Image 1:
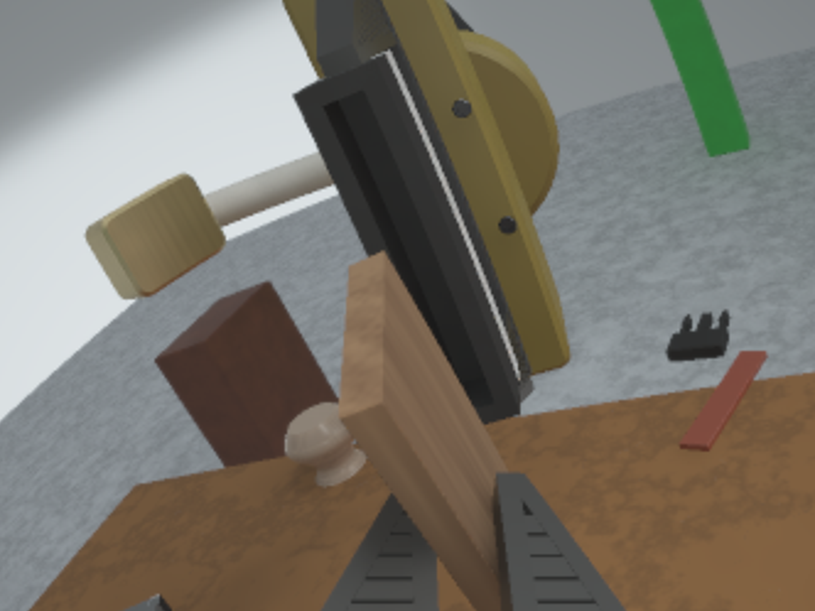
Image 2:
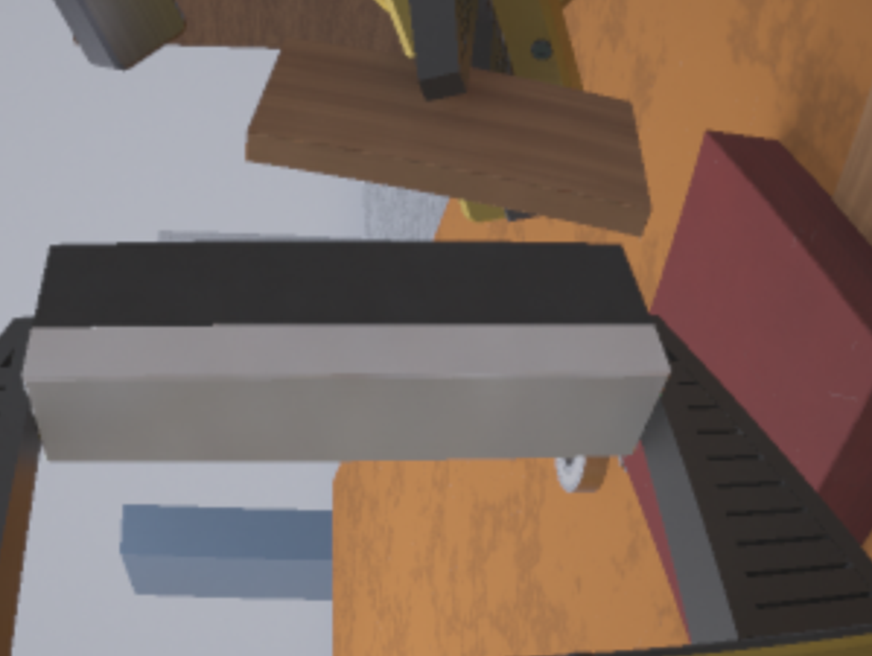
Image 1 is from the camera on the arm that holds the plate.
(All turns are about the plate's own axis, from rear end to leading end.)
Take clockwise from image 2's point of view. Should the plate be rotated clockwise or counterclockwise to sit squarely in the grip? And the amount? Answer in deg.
counterclockwise, 27°

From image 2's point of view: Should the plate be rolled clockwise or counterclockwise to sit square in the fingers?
counterclockwise

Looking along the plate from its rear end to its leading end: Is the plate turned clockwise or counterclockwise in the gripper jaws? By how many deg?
counterclockwise, 27°

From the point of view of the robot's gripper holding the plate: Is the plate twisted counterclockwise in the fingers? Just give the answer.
yes
